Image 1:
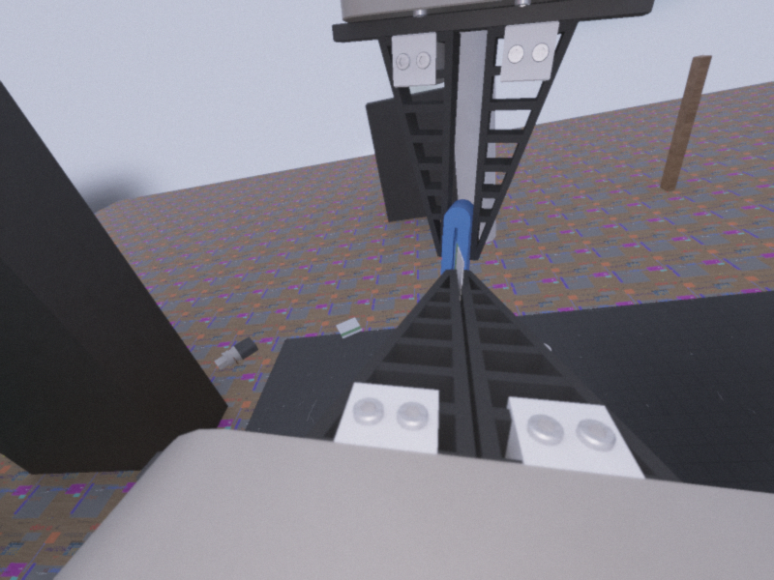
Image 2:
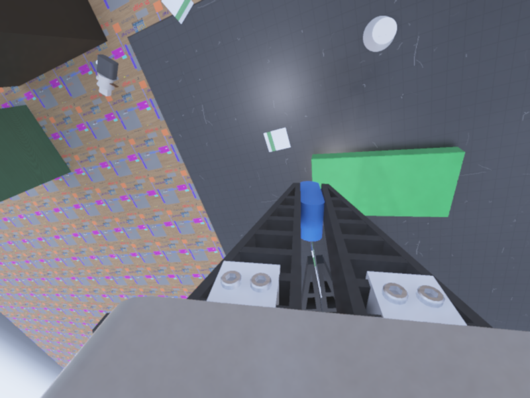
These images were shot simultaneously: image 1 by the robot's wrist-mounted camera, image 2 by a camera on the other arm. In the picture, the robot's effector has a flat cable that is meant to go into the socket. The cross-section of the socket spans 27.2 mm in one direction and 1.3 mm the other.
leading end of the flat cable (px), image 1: (453, 270)
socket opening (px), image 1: (453, 256)
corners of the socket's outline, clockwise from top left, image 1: (454, 228), (457, 228), (453, 283), (450, 282)
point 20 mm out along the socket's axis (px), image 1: (446, 272)
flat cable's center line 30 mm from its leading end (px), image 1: (460, 296)
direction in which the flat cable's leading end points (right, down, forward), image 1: [0.10, -0.37, 0.92]
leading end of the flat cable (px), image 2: (311, 241)
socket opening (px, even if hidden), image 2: (308, 222)
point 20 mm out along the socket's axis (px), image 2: (307, 252)
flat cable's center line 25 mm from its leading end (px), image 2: (318, 276)
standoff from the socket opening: 13.0 mm
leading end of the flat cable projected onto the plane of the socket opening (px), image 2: (312, 222)
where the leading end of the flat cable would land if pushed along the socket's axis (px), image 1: (458, 260)
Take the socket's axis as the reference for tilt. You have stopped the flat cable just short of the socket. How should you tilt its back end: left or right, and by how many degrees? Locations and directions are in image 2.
Left, 13°
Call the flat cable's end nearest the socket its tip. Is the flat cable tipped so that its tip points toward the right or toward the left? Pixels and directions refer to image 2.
Its tip points toward the left.
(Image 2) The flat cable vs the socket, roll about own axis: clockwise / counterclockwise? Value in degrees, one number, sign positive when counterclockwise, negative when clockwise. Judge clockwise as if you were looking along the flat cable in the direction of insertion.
0
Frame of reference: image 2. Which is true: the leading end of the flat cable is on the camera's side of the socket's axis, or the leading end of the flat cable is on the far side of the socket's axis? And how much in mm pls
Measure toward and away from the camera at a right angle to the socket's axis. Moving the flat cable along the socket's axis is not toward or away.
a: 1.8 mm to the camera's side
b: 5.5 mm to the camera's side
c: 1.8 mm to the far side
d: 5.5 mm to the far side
c
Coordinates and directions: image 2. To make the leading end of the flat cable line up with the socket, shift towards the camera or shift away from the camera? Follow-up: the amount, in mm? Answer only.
towards, 1.8 mm
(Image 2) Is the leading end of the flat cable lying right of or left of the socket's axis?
right
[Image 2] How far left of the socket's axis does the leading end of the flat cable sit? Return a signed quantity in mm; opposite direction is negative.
-2.0
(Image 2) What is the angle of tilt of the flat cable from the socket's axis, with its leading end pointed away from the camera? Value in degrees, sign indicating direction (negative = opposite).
3
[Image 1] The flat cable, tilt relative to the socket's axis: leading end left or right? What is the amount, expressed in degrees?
left, 11 degrees
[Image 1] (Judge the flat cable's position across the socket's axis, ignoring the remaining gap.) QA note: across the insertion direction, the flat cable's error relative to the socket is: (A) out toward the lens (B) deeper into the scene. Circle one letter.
B
